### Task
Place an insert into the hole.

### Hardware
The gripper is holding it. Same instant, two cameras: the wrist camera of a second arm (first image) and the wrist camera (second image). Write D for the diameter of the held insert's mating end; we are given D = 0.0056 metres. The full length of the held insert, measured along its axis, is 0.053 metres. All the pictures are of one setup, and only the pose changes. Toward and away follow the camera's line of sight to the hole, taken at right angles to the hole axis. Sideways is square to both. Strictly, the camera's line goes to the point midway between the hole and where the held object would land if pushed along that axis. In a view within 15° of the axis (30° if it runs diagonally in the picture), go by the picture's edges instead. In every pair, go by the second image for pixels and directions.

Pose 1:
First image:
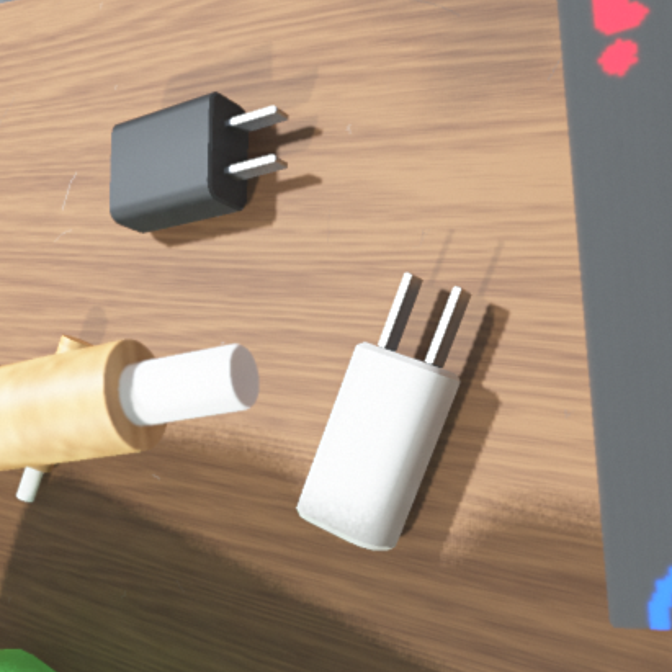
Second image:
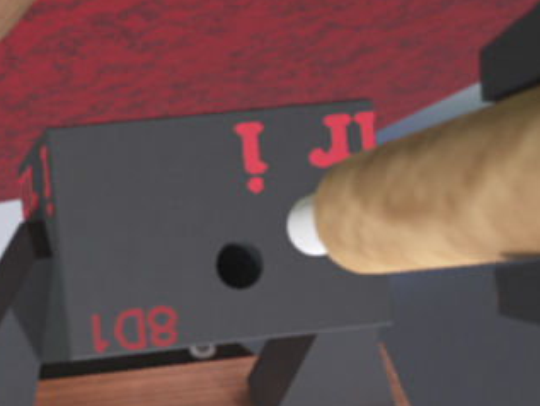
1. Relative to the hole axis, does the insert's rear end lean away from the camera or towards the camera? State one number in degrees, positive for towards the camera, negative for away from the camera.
+2

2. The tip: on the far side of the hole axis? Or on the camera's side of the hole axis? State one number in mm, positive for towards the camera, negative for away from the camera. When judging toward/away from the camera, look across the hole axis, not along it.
+3.7

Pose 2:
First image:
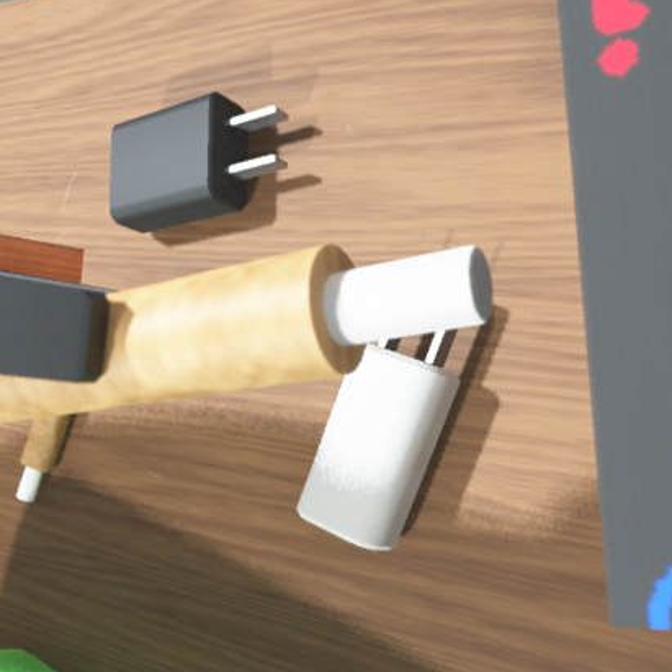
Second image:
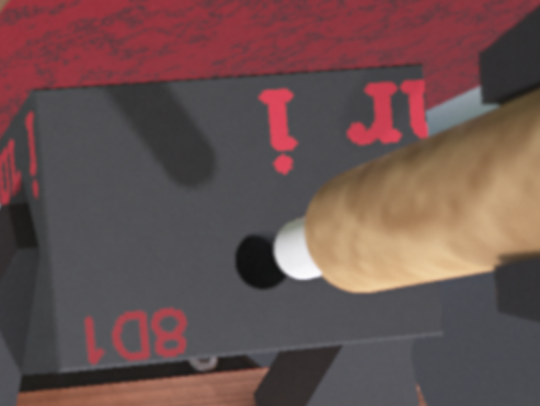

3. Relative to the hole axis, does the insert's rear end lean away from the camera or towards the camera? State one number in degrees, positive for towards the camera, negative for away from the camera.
0

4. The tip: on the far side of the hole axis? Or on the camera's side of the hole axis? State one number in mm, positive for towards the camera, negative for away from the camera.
0.0

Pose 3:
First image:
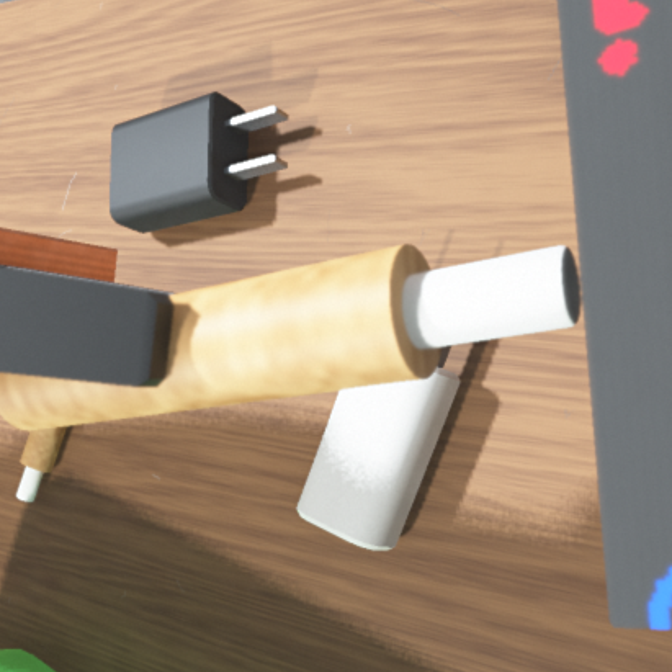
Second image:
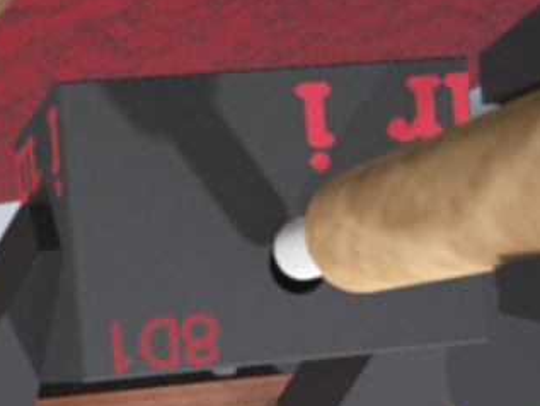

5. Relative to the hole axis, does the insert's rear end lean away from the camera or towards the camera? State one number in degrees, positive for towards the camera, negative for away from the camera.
0

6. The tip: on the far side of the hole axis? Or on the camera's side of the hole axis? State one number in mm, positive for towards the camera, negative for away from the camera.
+0.8

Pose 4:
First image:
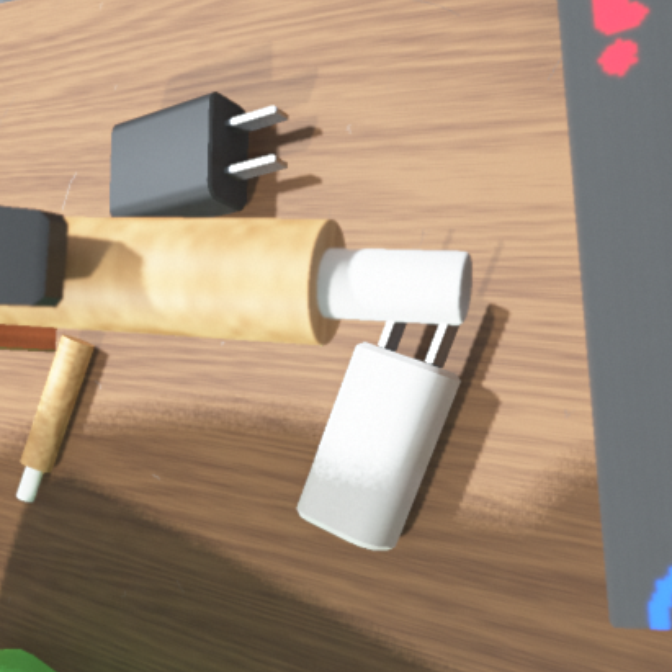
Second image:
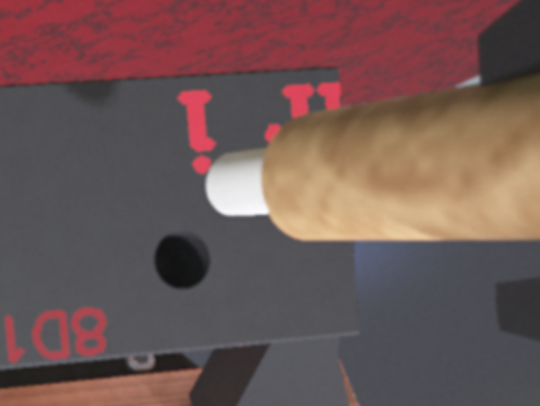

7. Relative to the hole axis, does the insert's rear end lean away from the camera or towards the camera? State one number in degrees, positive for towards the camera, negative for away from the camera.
-8

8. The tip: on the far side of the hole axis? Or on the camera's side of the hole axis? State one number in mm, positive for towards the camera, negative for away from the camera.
-2.3

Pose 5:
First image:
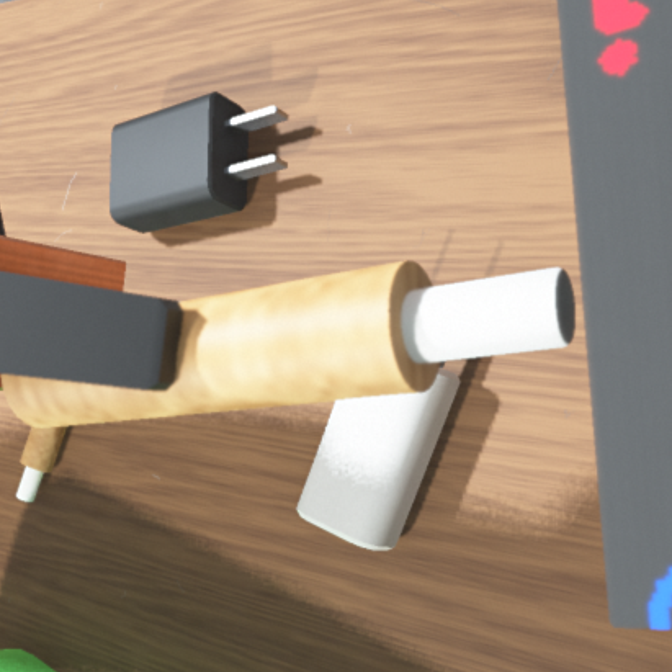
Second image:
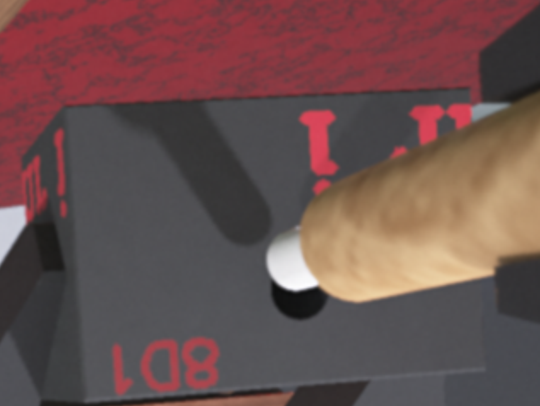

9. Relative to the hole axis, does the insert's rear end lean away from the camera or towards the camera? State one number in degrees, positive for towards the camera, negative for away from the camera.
-2

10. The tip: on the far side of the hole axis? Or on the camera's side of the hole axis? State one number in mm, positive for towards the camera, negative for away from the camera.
+1.8
